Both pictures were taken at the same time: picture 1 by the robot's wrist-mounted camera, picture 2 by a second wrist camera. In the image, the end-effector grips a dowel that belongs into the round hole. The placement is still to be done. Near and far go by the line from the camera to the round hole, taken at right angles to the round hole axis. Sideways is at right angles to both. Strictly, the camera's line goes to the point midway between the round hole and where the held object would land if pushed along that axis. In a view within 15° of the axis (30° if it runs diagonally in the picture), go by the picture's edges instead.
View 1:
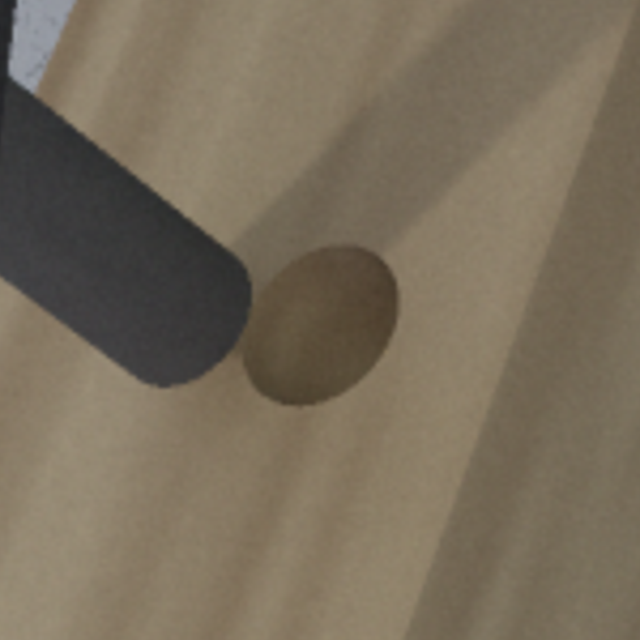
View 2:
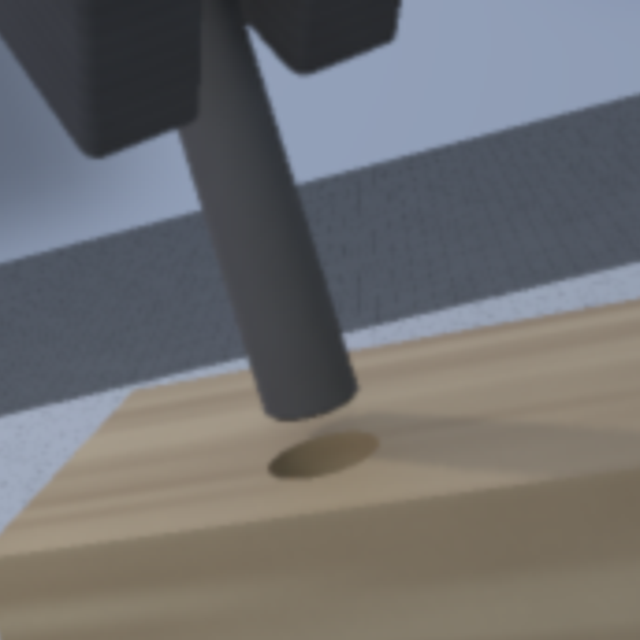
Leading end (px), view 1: x=189, y=319
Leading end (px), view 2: x=312, y=403
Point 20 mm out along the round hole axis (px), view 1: x=65, y=122
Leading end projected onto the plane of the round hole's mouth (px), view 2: x=320, y=429
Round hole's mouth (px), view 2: x=323, y=455
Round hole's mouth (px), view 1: x=318, y=324
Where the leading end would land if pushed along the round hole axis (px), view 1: x=215, y=339

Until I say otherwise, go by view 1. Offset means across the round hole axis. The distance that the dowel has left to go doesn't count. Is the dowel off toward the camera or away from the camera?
away from the camera

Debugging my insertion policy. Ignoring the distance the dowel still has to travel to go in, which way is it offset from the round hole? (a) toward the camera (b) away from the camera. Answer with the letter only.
b

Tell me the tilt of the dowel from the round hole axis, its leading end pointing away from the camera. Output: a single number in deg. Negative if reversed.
0
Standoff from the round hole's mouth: 2 mm
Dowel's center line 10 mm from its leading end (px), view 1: x=66, y=224
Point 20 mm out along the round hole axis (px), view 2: x=247, y=208
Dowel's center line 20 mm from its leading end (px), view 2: x=240, y=170
